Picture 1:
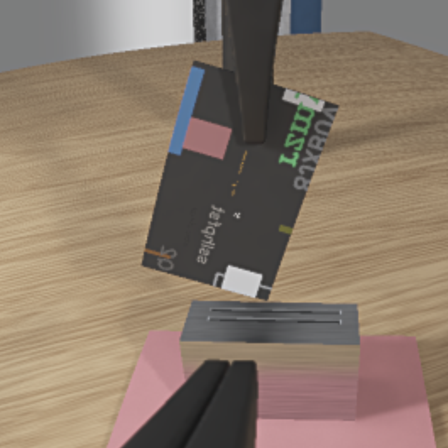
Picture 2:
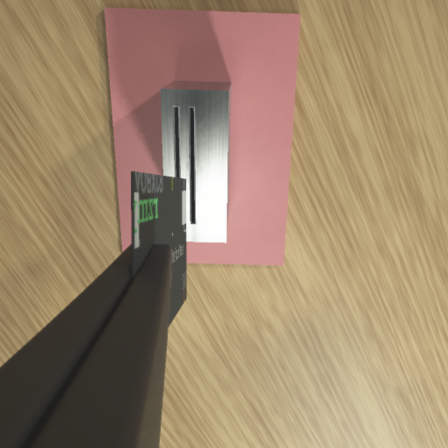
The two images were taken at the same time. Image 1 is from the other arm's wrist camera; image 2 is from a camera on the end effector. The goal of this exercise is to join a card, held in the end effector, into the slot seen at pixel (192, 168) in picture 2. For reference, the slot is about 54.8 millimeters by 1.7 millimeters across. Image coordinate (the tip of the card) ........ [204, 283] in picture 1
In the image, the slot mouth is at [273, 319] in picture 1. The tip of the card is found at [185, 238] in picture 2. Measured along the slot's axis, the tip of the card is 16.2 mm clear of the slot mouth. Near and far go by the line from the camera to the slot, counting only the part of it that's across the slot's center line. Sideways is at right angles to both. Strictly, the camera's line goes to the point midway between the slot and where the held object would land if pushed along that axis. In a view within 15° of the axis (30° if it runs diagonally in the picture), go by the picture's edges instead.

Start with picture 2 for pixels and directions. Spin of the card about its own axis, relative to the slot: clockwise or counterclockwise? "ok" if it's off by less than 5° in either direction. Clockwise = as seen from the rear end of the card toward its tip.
ok
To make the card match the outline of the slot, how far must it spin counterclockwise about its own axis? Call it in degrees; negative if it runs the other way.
-2
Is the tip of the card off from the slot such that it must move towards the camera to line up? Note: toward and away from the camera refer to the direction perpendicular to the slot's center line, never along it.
yes
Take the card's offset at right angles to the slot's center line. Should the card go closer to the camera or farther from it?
Closer
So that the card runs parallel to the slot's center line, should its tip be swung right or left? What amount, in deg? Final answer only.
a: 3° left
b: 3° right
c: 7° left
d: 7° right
c
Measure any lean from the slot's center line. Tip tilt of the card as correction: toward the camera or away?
As correction, the tip should be tilted 17° toward the camera.
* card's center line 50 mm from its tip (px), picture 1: [237, 172]
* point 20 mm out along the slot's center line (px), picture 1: [272, 278]
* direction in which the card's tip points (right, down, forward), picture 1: [-0.36, 0.80, 0.49]
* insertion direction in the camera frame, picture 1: [-0.05, 0.83, 0.56]
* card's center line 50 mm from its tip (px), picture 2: [162, 255]
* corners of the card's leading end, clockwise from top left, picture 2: [184, 181], [186, 181], [186, 295], [184, 295]
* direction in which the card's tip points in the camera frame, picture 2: [0.02, -0.05, 1.00]
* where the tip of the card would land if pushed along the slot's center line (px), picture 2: [189, 225]
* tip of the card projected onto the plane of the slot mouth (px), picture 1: [207, 316]
